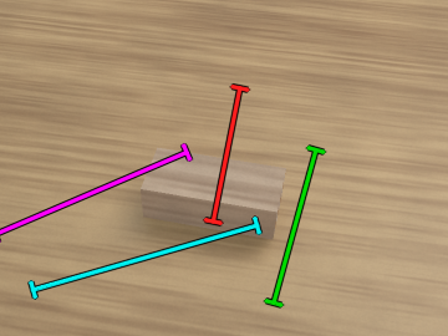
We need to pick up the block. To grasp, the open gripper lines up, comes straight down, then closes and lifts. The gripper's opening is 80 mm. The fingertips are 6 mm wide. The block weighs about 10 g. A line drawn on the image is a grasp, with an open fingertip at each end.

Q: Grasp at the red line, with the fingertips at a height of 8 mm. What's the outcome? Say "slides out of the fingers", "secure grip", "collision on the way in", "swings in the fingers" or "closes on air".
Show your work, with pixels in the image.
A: Open fingertips: [213, 221] and [239, 88]
Way in: clear.
The fingers overlap it by 6 mm from their tips.
Width at the pads: 23 mm
Once gripped, the pads press on it head-on.
Weight: about 10 g
Center of mass: [214, 192], 2 mm horizontally from the middle of where it's gripped
The pads can hold that.
Answer: secure grip
